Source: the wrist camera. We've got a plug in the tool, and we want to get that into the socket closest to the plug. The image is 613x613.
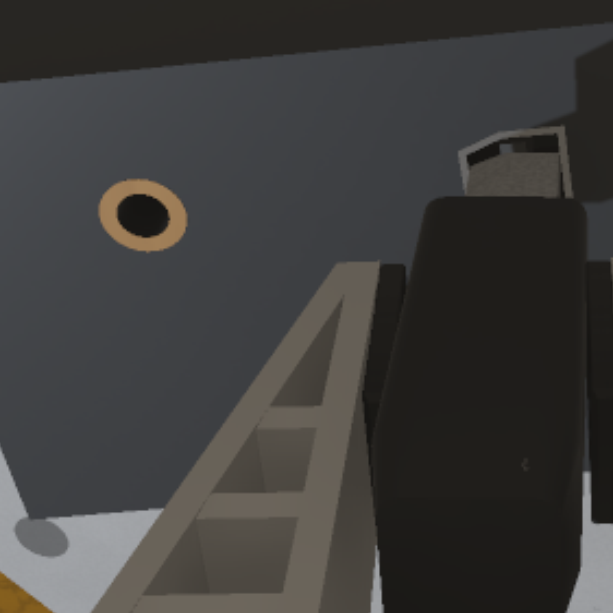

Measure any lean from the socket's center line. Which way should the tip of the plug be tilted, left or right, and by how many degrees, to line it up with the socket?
Left, 2.6 degrees
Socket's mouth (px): (516, 180)
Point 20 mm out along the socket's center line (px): (514, 324)
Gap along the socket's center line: 4 mm
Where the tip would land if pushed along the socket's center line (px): (516, 172)
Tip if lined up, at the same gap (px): (516, 203)
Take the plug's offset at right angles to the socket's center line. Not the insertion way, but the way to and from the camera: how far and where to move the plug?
1 mm farther from the camera
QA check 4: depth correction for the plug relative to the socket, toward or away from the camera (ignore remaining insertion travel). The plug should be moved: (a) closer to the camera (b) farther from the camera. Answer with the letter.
b
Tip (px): (515, 195)
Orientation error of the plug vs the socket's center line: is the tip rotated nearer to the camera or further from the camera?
Further
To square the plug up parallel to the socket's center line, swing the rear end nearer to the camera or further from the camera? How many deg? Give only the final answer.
Further, 6.9°
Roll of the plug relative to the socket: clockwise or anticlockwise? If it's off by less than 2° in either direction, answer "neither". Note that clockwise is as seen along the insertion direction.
Clockwise
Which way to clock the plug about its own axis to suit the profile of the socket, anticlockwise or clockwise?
Anticlockwise
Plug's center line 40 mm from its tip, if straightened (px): (510, 544)
